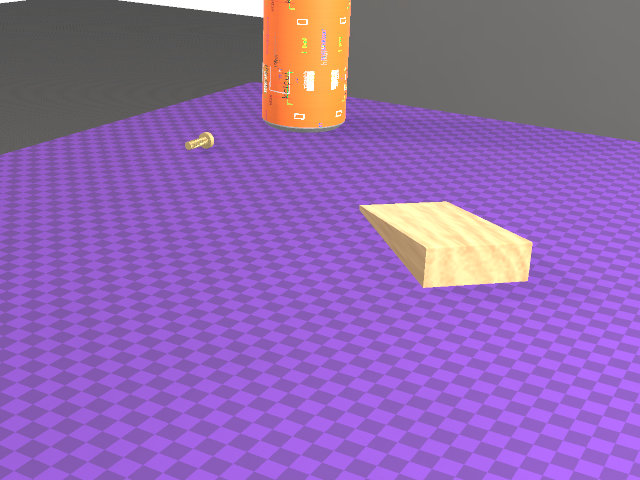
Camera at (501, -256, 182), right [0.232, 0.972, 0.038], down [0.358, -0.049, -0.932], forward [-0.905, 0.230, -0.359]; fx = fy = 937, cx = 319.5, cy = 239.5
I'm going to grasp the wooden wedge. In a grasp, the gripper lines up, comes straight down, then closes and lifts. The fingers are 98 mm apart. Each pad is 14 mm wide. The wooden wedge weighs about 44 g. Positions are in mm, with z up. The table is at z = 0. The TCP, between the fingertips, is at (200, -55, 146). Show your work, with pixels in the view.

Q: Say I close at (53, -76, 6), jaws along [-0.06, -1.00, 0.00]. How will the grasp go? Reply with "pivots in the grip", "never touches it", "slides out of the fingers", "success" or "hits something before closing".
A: Open fingertips: (350, 232) and (523, 227)
Their height above the table: 6 mm
Way in: clear.
The fingers overlap it by 6 mm from their tips.
Width at the pads: 54 mm
Once gripped, the pads press on it head-on.
Weight: about 44 g
Center of mass: (446, 239), 16 mm horizontally from the middle of where it's gripped
The pads can hold that.
Answer: success
